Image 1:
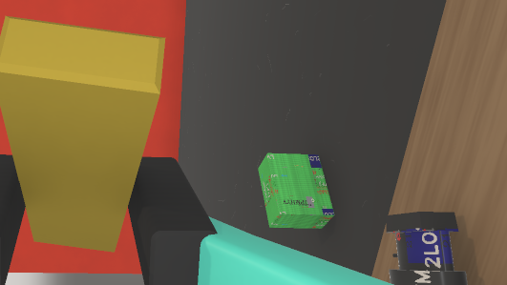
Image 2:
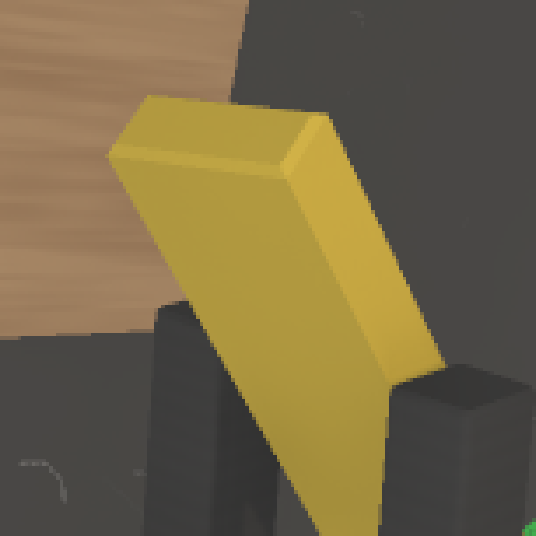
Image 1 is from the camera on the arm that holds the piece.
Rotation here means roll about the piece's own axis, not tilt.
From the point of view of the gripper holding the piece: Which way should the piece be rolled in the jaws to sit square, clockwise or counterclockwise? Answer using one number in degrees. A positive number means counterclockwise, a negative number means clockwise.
7
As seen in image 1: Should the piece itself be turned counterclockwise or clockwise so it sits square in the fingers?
counterclockwise
